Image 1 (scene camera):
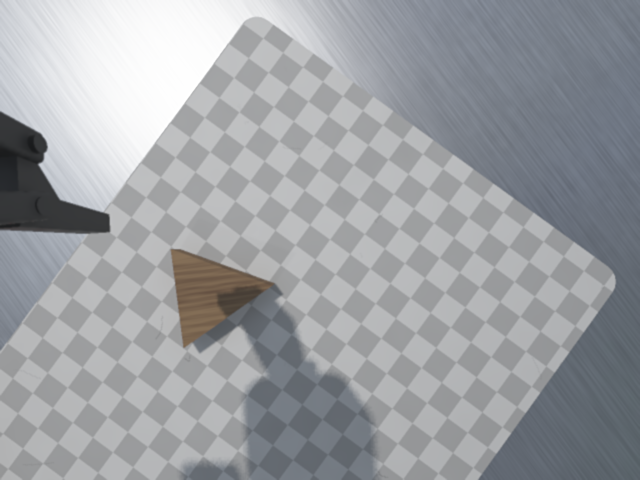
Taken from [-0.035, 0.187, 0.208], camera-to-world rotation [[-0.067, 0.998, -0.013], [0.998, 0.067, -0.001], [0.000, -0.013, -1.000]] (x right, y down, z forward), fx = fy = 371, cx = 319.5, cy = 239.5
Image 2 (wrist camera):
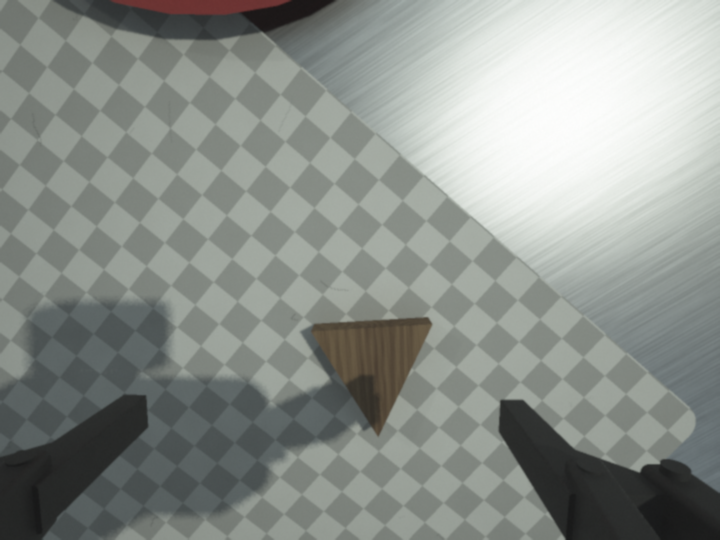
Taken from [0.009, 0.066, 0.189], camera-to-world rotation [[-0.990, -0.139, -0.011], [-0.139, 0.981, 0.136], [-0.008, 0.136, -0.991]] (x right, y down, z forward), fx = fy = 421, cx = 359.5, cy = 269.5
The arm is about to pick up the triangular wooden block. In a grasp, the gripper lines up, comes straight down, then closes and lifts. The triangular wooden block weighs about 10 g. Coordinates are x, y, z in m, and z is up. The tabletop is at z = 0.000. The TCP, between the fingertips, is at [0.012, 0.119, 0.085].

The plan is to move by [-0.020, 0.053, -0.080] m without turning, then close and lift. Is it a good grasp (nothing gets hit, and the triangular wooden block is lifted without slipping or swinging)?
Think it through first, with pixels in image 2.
Open fingertips: [268, 443] and [465, 445]
Their height above the table: 0.005 m
Way in: clear.
Between the pads: nothing. They close 0.004 m to the side of it.
Answer: No
